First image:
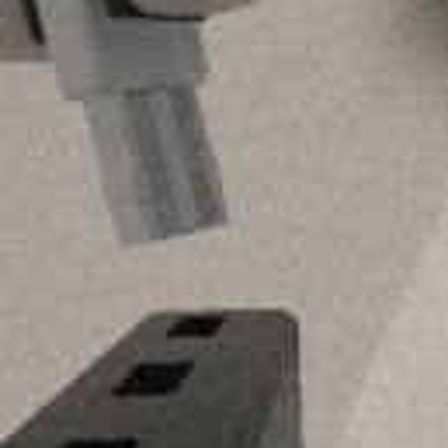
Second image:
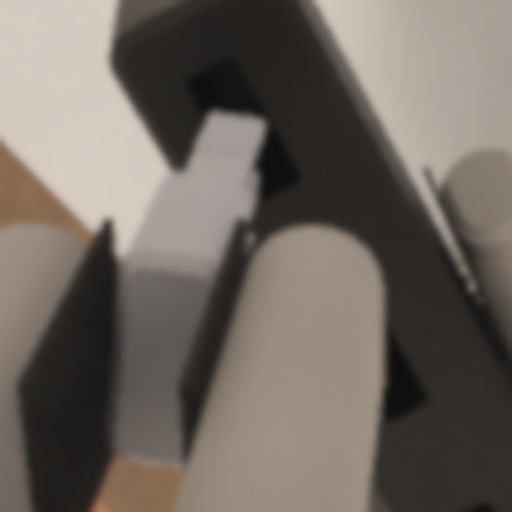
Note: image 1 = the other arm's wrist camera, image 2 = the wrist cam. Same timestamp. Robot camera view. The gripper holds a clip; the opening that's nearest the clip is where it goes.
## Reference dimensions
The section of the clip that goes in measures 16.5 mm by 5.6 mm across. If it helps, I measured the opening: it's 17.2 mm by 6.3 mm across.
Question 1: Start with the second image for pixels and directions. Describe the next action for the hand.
Tilt the clip's back end 12° right and 3° to the near side, pivoting on its tip. Roll it 34° counterclockwise, as seen from its back end. Move the clip 1.9 mm right and 0.8 mm to the near side. Then push it straight in.
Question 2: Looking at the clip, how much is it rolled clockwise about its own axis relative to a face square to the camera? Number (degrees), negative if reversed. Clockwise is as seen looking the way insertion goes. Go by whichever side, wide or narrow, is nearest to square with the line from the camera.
-13
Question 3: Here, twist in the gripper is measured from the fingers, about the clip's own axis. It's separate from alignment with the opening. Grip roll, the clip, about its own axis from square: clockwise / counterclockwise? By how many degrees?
clockwise, 8°
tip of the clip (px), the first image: [177, 236]
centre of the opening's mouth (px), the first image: [197, 326]
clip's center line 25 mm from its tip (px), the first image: [127, 39]
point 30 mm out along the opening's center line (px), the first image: [186, 88]
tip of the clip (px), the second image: [231, 180]
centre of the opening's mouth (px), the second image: [244, 131]
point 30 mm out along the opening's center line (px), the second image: [257, 248]
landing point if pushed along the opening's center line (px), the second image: [228, 139]
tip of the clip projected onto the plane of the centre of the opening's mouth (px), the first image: [181, 326]
